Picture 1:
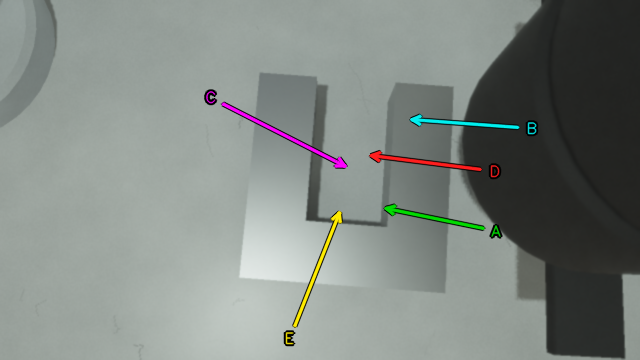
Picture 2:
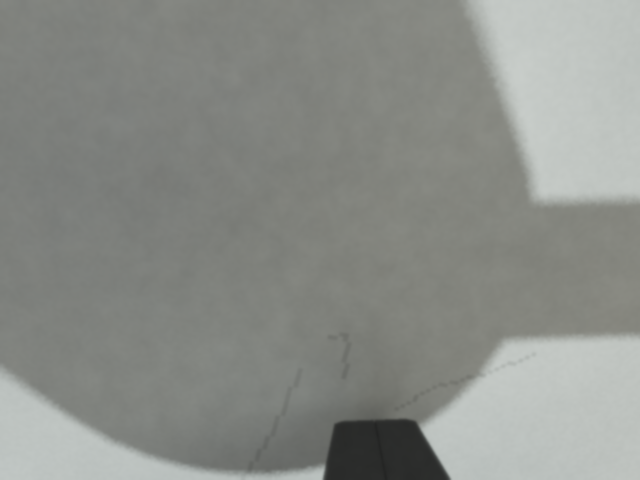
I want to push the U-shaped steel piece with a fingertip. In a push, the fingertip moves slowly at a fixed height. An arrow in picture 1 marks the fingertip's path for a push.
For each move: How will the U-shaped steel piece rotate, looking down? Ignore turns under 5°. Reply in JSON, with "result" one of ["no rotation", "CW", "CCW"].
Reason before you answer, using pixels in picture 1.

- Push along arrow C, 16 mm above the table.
Center of mass: (347, 195)
Path: (223, 104) to (344, 166)
Looking along the push, its line passes 11 mm left of the center of mass.
Pushing on the left turns it clockwise.
Answer: {"result": "CW"}
